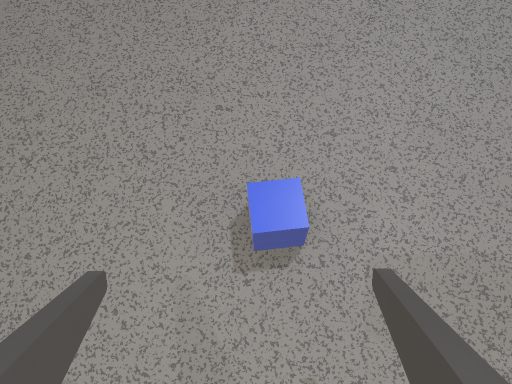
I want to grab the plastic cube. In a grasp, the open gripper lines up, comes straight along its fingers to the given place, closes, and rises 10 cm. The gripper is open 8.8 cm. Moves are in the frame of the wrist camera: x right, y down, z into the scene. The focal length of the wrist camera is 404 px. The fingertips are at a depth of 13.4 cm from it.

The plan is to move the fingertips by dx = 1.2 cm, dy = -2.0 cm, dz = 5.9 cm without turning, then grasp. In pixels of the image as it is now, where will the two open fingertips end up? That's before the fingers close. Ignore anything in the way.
(177, 211) and (361, 209)

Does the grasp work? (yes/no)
yes
